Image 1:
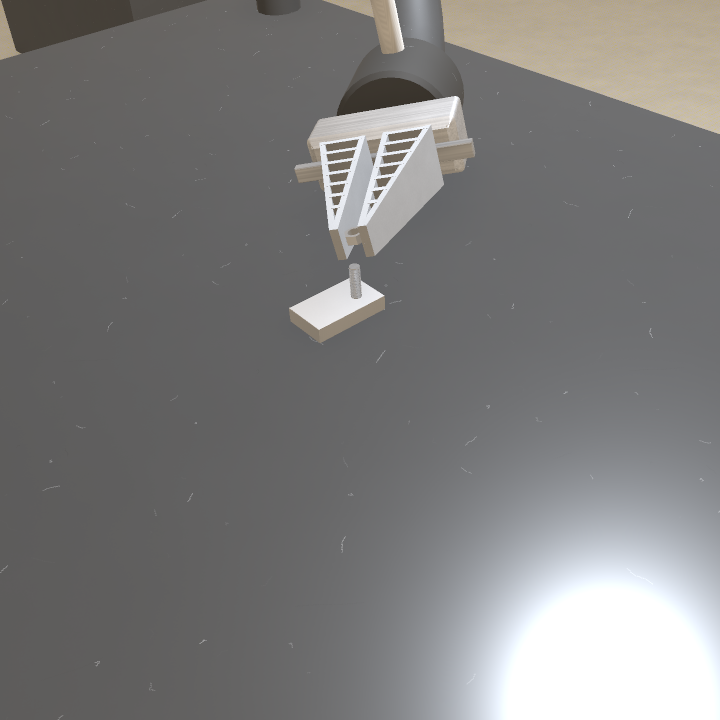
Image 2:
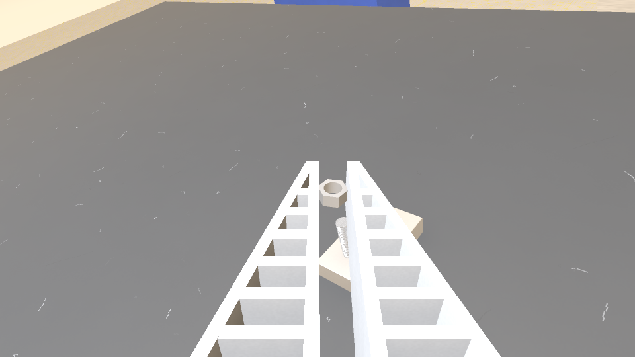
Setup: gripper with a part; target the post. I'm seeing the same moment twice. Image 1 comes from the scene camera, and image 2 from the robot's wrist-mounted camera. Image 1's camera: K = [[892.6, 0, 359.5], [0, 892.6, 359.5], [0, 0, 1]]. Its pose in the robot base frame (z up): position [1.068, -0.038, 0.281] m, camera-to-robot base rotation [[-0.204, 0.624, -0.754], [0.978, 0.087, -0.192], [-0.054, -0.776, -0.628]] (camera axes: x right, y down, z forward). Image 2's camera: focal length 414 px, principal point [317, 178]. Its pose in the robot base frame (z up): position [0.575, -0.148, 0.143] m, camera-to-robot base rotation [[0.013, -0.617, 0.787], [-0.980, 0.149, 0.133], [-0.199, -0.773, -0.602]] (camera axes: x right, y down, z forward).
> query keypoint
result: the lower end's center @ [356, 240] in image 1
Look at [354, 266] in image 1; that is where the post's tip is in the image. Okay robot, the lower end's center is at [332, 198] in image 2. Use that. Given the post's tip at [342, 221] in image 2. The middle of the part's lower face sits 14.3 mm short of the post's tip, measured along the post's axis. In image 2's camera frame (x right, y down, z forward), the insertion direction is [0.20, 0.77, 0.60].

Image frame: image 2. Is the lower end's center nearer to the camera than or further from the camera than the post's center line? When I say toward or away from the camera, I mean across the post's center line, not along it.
nearer
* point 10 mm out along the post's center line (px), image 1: [353, 249]
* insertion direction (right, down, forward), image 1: [0.05, 0.78, 0.63]
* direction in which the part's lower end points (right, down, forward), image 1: [0.25, 0.78, 0.58]
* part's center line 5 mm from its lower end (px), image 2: [332, 188]
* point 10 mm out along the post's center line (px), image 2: [338, 202]
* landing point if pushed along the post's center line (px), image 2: [339, 226]
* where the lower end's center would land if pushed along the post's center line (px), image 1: [357, 264]
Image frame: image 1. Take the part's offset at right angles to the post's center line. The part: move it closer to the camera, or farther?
Closer
